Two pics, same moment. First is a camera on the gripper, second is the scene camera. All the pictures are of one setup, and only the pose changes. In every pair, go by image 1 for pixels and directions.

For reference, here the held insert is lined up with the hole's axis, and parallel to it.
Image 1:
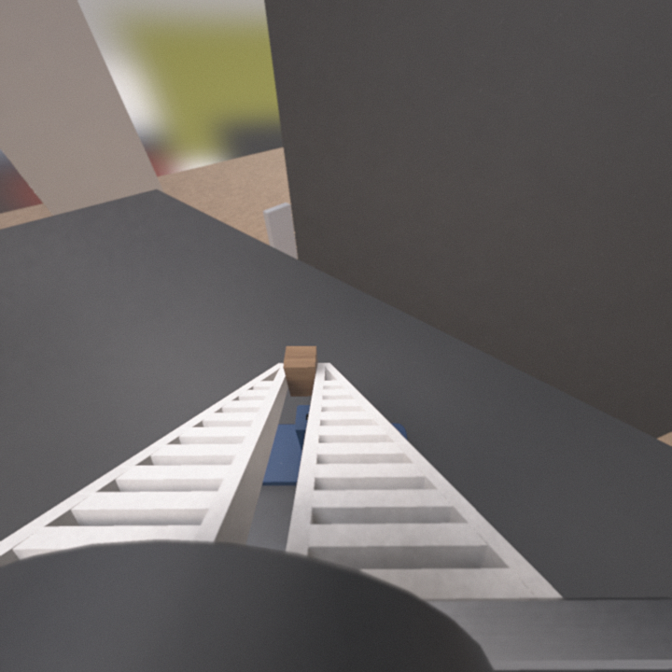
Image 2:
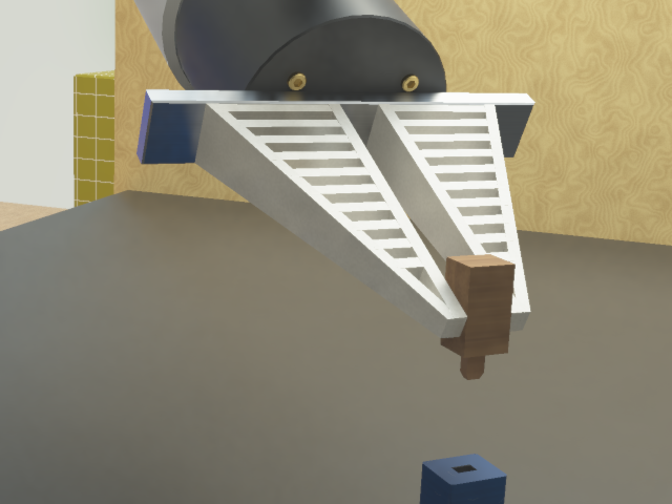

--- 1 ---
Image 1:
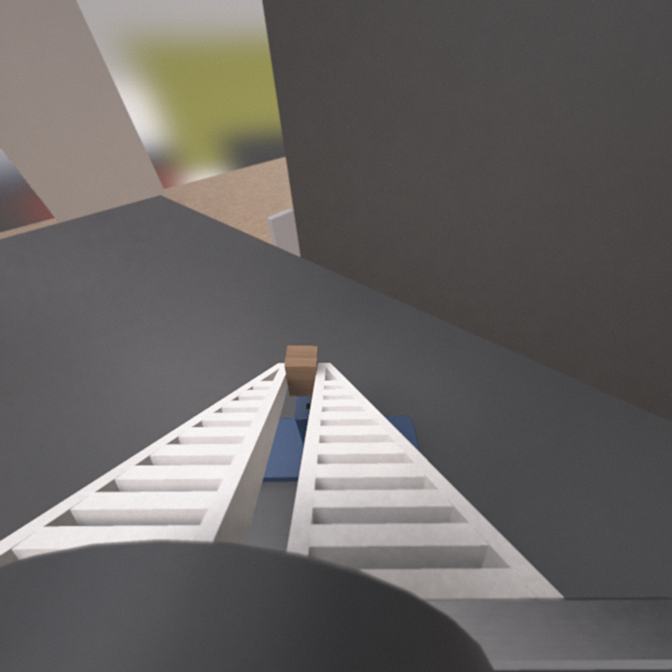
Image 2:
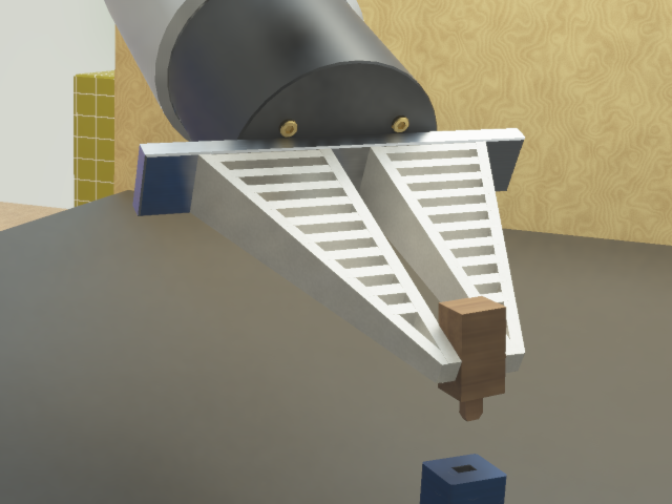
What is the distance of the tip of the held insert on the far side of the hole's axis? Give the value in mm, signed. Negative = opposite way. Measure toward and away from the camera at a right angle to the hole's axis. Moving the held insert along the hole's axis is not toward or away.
-1
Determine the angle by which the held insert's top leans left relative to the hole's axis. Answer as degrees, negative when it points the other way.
-4
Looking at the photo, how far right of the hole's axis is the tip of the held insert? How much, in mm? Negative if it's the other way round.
-2
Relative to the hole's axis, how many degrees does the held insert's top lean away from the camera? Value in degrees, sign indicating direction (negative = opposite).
-1
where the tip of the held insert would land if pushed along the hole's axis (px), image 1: (308, 408)
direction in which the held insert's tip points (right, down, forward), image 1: [-0.03, 0.70, 0.72]

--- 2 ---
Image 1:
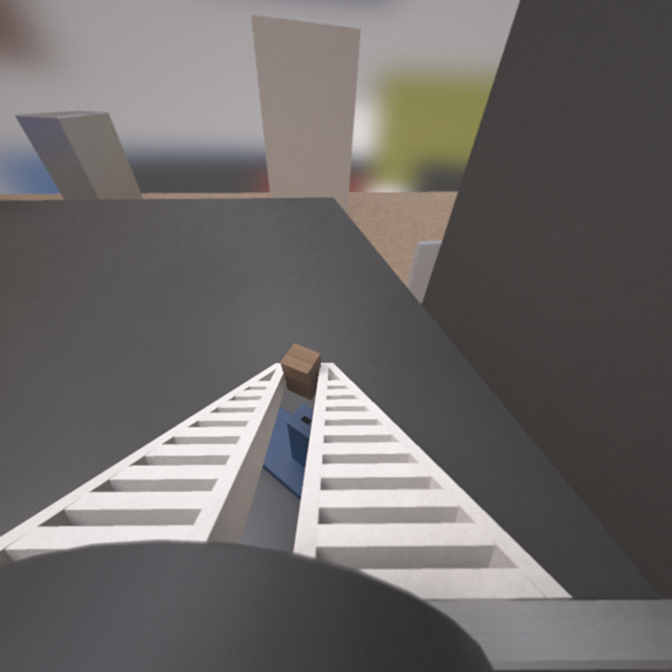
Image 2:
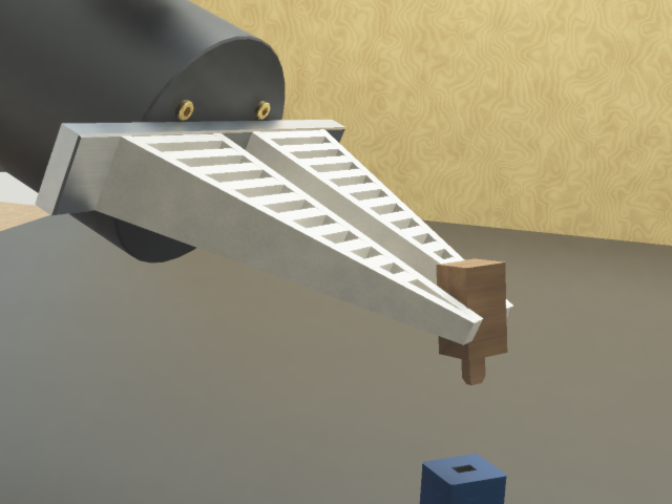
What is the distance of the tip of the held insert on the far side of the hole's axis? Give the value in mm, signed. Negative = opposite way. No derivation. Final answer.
1
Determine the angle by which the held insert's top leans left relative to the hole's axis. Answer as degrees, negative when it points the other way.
4
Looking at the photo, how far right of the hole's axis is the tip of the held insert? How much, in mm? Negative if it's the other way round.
1
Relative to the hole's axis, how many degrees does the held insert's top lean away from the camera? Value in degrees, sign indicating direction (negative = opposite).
-7
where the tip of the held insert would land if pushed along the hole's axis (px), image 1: (307, 418)
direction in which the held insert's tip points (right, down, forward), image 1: [0.00, 0.65, 0.76]

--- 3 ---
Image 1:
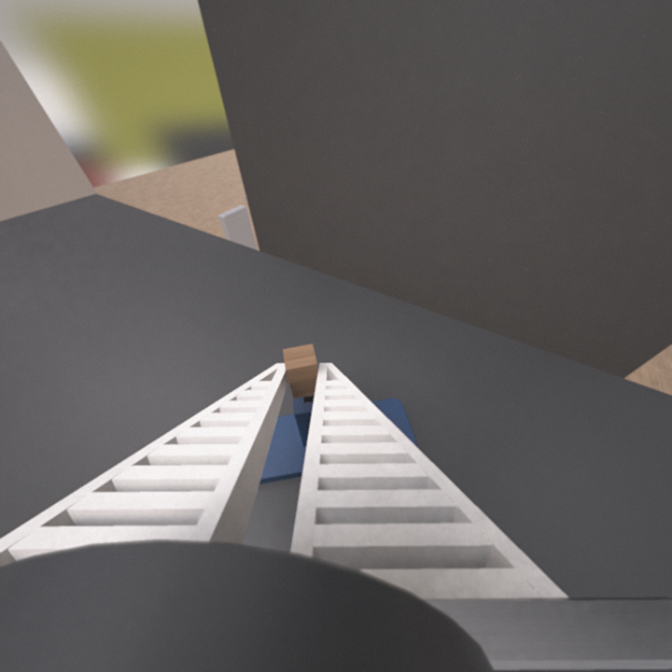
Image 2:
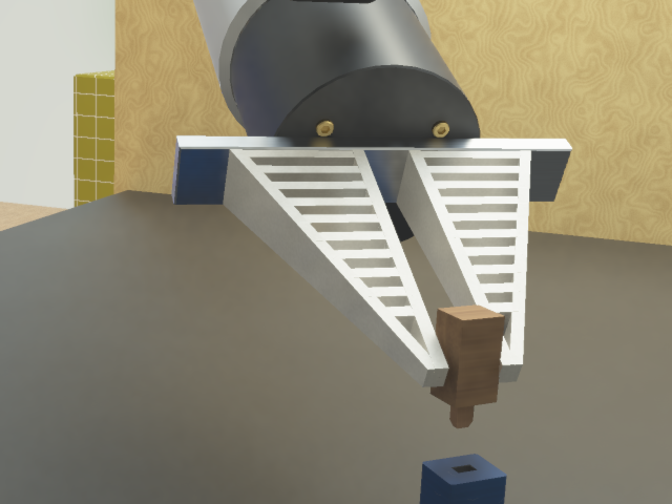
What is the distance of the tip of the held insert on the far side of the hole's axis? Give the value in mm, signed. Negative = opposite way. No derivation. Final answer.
-3
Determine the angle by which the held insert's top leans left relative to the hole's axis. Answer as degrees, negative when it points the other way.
1
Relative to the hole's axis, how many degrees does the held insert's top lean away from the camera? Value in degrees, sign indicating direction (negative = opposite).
0
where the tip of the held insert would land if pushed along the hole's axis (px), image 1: (309, 404)
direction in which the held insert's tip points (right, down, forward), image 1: [0.03, 0.68, 0.73]
